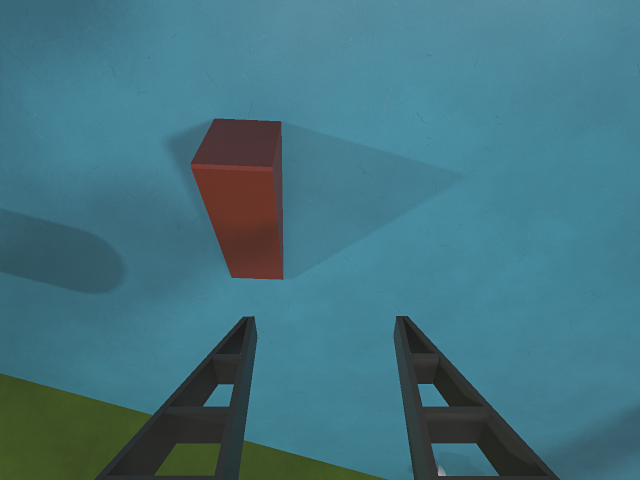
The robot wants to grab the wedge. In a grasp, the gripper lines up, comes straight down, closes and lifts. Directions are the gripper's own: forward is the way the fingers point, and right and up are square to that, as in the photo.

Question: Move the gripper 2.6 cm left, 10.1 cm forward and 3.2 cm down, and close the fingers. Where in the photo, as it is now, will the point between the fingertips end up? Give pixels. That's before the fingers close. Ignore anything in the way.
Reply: (276, 220)

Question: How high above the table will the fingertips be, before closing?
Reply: 0.9 cm

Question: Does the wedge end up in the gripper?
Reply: No
